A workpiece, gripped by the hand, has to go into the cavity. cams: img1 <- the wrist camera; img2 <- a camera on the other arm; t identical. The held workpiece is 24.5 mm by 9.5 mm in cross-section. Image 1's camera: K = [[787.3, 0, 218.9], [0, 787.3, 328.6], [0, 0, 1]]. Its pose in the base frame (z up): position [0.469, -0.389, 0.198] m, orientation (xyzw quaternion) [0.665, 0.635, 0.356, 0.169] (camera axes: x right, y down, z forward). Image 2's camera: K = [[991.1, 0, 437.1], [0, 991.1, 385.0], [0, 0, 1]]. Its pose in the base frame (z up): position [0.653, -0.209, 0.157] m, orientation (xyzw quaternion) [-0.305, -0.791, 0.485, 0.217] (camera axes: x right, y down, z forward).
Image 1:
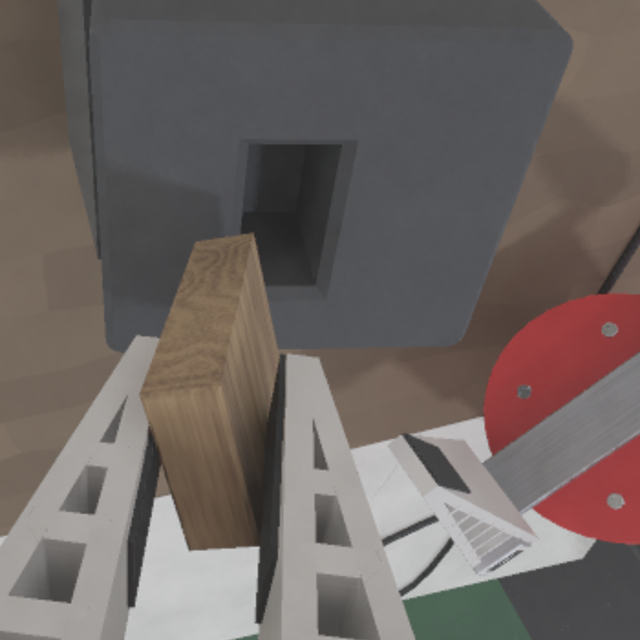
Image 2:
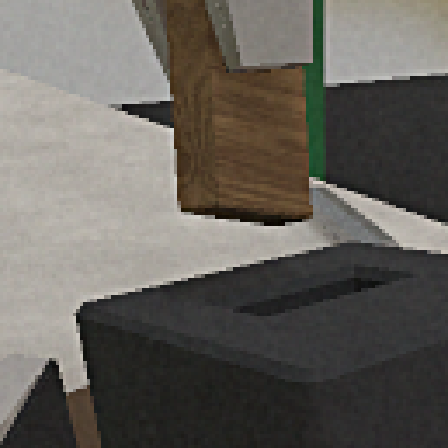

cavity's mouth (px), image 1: (286, 227)
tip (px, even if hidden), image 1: (240, 303)
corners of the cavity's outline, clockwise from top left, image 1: (250, 150), (344, 150), (317, 292), (236, 293)
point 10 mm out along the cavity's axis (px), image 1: (295, 263)
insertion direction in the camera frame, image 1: [-0.09, -0.69, 0.72]
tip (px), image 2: (248, 217)
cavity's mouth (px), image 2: (313, 288)
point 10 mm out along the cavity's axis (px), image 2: (307, 233)
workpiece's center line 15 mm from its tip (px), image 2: (243, 133)
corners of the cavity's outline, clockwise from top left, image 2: (217, 301), (352, 267), (405, 275), (267, 313)
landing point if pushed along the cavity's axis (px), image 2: (258, 289)
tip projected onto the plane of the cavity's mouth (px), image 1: (232, 253)
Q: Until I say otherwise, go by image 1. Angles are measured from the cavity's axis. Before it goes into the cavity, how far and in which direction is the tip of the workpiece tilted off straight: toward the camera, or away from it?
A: 16° away from the camera
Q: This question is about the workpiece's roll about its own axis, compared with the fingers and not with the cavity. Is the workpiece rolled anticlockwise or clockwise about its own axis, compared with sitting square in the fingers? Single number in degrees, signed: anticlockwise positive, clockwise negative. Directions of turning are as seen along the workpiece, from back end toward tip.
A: 18
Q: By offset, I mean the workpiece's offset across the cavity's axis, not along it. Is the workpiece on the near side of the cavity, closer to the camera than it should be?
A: No
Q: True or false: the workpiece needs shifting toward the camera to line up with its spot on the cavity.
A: True
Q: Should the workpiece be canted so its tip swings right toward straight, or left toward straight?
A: Left
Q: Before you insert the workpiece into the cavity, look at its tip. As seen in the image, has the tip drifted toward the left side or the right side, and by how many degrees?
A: The right side, 9 degrees
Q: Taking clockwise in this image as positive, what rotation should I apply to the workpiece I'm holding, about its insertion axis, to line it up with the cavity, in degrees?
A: +16°
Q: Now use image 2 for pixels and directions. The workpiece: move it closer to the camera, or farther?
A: Closer
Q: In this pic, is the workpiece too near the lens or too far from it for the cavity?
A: Too far
